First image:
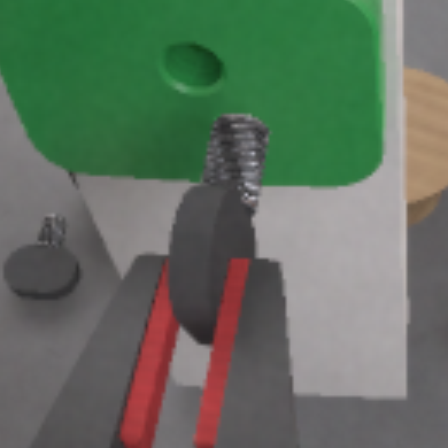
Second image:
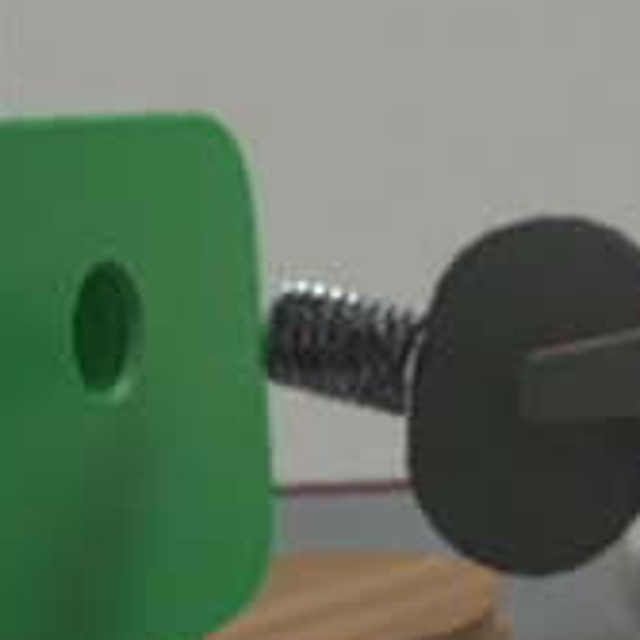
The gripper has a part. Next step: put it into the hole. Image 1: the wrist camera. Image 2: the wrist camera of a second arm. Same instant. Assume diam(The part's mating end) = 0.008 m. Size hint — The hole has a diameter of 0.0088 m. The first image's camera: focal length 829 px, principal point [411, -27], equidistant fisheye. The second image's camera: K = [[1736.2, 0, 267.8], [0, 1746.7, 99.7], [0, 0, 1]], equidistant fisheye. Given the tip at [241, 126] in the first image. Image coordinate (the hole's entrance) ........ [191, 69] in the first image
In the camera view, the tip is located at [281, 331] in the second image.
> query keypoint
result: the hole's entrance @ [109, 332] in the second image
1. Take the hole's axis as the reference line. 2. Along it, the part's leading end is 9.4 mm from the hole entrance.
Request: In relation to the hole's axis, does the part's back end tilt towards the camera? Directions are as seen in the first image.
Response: No

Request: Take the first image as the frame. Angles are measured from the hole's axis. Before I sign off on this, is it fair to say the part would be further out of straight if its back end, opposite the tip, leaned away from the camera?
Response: Yes

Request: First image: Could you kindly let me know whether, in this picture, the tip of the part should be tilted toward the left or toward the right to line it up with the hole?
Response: The tip should be tilted toward the right.

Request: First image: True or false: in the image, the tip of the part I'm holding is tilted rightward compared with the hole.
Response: False

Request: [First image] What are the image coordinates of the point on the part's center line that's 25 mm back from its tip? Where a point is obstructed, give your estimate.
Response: [210, 304]

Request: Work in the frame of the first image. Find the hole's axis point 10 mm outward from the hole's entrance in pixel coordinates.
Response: [176, 120]

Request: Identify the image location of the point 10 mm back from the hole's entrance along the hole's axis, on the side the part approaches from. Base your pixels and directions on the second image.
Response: [236, 331]

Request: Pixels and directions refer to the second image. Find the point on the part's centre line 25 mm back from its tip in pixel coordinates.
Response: [605, 412]

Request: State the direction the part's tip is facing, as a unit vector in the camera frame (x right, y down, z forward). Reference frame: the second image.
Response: [-0.88, -0.17, 0.43]

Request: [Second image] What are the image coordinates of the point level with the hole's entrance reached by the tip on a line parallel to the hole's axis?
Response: [167, 333]

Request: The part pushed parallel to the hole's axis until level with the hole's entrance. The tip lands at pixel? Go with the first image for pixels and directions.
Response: [252, 77]
